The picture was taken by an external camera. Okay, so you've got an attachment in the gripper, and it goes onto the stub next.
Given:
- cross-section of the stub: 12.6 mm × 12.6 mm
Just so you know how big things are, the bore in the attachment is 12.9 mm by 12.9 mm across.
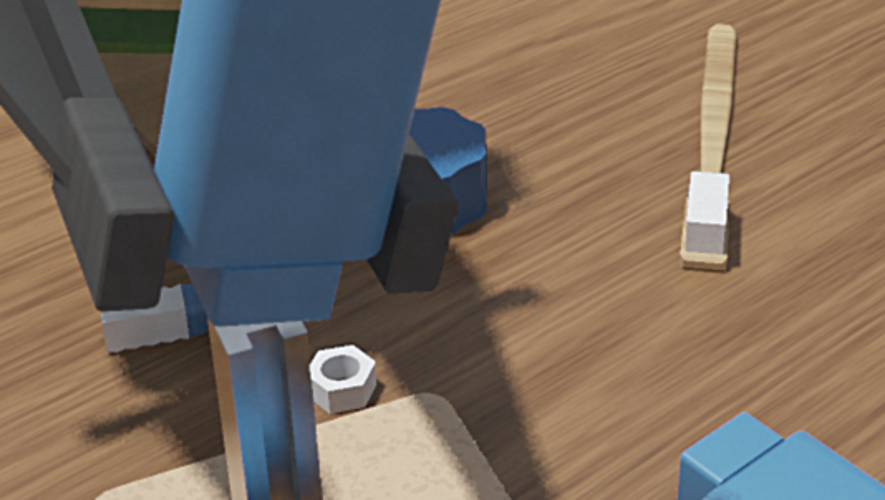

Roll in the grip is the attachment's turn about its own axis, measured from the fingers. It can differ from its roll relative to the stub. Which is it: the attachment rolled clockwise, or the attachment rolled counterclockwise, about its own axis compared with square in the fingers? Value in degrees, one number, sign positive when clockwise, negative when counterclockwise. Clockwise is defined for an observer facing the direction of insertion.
0

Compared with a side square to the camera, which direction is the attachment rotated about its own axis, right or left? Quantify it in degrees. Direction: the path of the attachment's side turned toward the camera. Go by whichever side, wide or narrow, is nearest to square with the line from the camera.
24 deg right

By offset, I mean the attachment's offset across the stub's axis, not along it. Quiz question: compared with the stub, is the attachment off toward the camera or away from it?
Toward it

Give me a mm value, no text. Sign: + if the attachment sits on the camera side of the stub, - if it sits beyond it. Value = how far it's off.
4.6

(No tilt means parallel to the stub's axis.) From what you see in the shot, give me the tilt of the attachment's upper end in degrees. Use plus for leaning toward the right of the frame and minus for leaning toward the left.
15°

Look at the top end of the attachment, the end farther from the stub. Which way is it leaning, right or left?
Right

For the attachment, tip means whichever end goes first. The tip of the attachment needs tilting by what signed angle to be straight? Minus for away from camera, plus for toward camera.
-2°

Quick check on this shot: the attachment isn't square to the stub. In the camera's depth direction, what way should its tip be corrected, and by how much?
Away from the camera, 2°

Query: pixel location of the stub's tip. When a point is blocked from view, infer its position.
(256, 319)

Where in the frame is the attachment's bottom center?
(255, 287)

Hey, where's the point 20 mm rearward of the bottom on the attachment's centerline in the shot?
(278, 175)

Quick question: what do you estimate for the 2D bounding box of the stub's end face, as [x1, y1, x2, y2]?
[208, 287, 304, 353]

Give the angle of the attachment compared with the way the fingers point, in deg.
90

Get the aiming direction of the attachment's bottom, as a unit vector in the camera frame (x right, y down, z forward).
[-0.25, 0.87, 0.43]

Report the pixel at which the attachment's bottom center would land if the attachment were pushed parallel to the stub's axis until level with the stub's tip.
(260, 338)

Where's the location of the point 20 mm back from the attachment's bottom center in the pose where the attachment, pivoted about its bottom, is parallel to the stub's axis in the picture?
(242, 178)
